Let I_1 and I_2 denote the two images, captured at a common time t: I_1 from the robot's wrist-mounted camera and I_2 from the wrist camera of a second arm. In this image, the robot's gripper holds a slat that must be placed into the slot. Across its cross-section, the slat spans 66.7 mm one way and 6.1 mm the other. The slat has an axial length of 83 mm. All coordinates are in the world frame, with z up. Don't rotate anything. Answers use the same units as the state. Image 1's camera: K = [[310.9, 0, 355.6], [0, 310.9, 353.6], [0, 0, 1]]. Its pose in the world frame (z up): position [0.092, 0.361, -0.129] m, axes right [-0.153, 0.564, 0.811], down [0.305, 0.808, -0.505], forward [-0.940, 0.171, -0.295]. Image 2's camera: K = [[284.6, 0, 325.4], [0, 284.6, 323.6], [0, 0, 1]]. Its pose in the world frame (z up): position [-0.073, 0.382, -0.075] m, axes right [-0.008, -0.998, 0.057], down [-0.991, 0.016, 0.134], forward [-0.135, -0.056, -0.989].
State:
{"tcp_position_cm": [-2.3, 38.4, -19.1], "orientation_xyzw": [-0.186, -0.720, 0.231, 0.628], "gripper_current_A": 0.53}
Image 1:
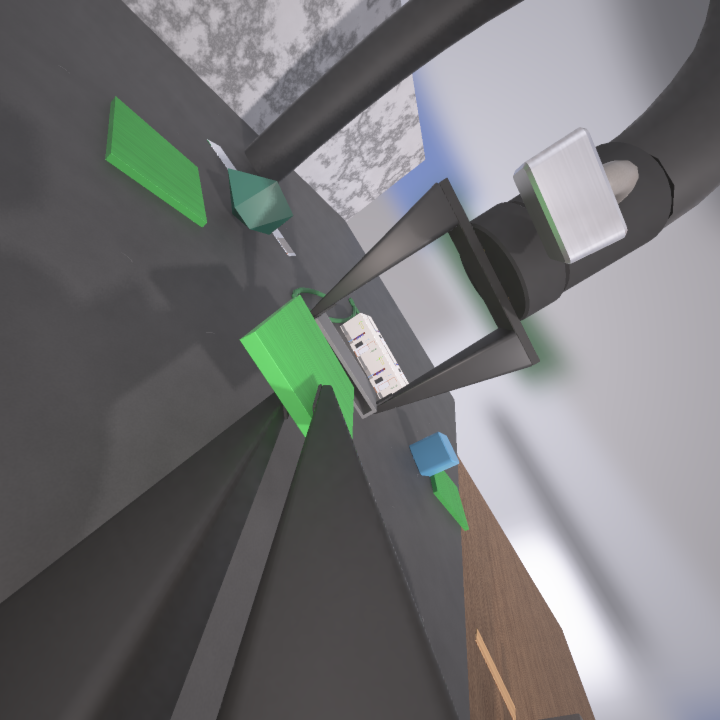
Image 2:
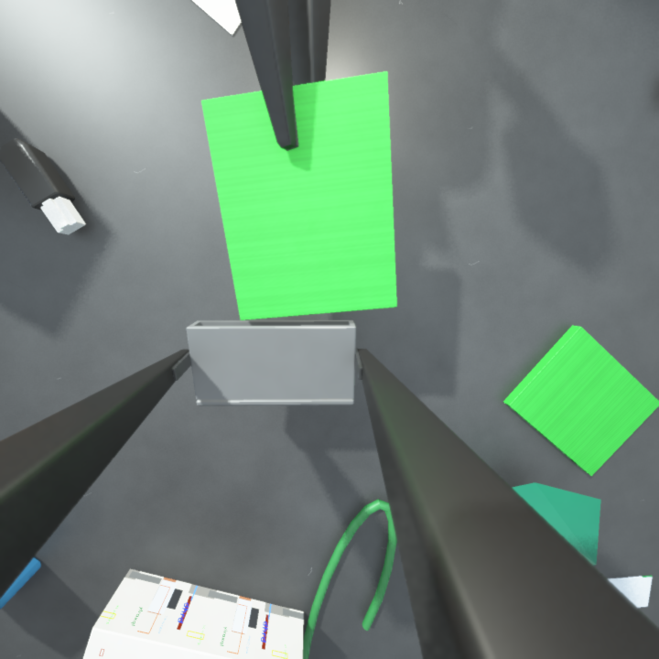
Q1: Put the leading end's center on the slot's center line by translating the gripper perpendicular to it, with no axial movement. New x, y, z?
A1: [-2.3, 40.4, -19.3]
